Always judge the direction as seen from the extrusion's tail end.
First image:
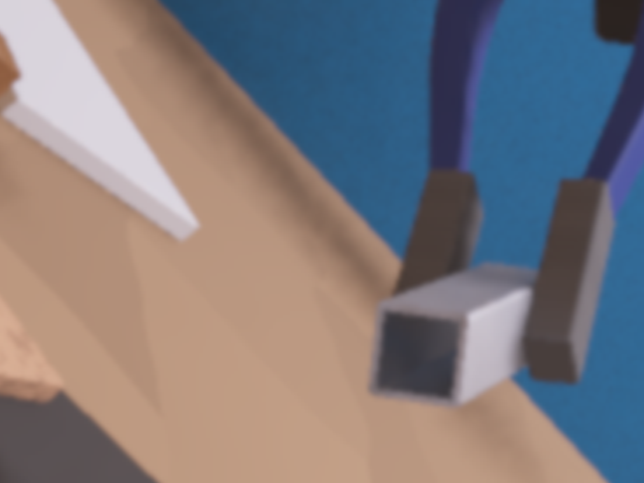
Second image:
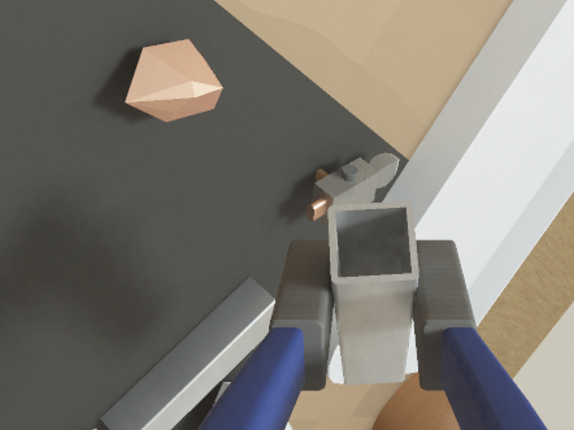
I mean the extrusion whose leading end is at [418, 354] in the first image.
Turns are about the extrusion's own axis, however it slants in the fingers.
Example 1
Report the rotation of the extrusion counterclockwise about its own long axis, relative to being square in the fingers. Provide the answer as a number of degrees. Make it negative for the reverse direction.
4
